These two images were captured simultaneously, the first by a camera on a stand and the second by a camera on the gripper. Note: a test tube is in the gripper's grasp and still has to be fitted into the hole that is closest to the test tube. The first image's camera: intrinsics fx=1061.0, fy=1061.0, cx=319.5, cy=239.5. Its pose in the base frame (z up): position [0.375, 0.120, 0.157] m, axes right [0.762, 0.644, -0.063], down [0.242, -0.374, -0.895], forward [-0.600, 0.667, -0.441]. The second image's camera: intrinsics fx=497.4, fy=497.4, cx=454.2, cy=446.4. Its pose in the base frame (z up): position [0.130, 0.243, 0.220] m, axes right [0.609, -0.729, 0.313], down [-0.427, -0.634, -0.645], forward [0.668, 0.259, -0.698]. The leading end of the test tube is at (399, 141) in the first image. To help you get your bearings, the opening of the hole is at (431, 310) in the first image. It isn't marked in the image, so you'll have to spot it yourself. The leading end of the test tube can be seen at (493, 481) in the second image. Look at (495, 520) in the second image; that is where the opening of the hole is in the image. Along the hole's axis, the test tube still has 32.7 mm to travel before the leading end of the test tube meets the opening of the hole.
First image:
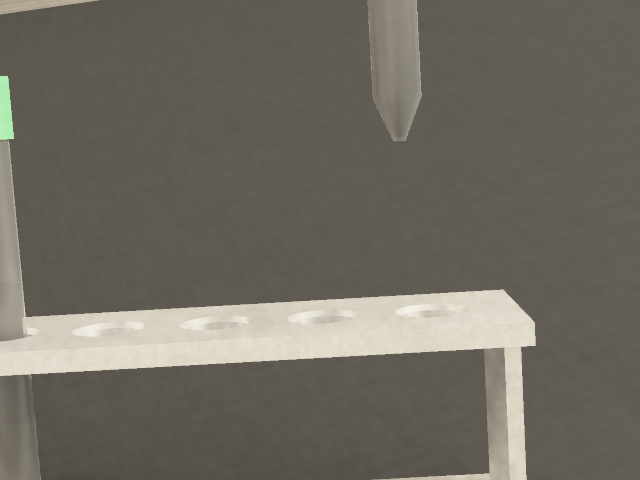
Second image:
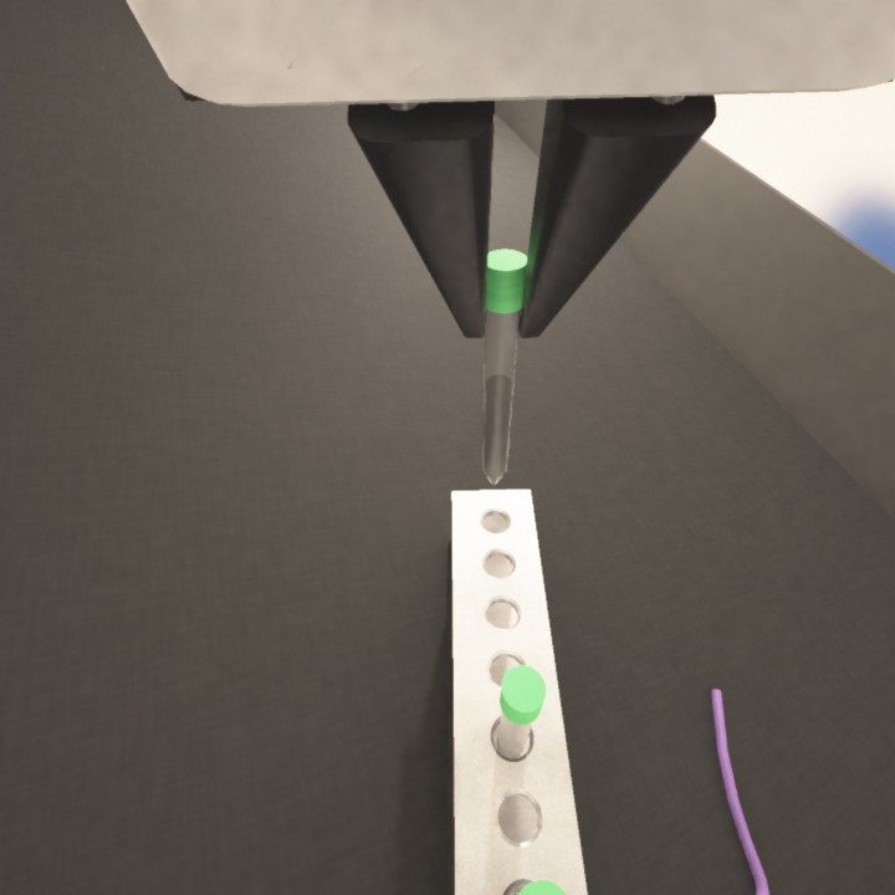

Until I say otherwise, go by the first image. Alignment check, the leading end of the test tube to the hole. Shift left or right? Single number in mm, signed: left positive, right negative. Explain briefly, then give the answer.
Leading end at (399, 141), hole at (431, 310)
Gap along the axis ≈ 32.7 mm
Pushed straight in, it lands at (408, 309)
Its miss has a component of 23.5 px left
Scale that way ≈ 5.19 px/mm
Offset = 23.5 / 5.19 = 4.5 mm
Answer: -4.5

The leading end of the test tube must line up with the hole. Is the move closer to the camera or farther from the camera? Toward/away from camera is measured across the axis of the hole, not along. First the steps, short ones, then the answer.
The first image: leading end at (399, 141), hole at (431, 310)
The second image: leading end at (493, 481), hole at (495, 520)
Let g be the gap along the axis, d the offset away from the first image's camera, and s the offset to the right in the first image
s ≈ -4.5 mm
In the first image it looks 32.4 mm out along the axis: 0.98 g + 0.18 d = 32.4
In the second image it looks -1.5 mm across the axis (right is positive): -1.0 d - 0.05 s = -1.5
Solving: g = 32.7 mm, d = 1.7 mm
Answer: Closer
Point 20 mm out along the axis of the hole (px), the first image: (426, 206)
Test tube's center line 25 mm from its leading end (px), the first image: (392, 8)
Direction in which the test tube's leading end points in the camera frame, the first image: [0.06, 0.99, 0.11]
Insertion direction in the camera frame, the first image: [0.06, 0.99, 0.11]
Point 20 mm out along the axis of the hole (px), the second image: (497, 492)
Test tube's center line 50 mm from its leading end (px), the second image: (499, 380)
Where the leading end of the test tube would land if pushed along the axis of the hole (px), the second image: (491, 529)
